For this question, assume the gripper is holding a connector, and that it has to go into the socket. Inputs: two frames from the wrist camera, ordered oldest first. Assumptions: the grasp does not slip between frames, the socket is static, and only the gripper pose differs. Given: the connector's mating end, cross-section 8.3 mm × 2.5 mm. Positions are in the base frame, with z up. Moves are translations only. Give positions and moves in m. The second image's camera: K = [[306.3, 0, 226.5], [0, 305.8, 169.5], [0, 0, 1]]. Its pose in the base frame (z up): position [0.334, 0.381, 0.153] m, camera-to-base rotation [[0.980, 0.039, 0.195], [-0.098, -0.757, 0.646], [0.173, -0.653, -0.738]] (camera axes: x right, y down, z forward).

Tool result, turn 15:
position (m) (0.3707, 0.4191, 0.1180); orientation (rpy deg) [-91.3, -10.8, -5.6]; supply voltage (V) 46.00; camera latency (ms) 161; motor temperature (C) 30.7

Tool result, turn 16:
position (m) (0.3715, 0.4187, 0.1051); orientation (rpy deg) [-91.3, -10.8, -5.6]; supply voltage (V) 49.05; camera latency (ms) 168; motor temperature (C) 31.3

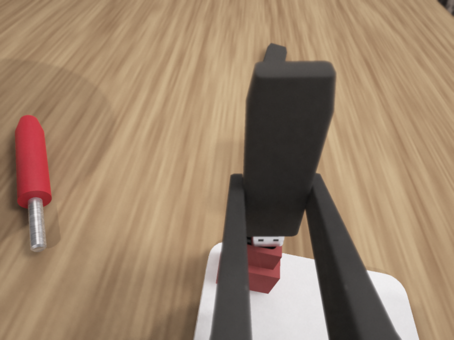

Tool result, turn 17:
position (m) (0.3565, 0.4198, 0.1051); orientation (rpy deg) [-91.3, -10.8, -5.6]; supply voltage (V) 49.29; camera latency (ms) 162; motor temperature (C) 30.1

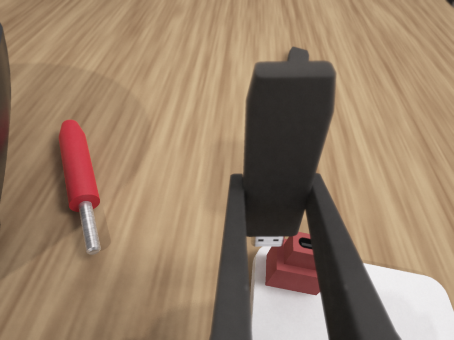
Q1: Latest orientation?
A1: [-91.3, -10.8, -5.6]

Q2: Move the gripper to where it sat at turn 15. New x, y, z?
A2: (0.3707, 0.4191, 0.1180)
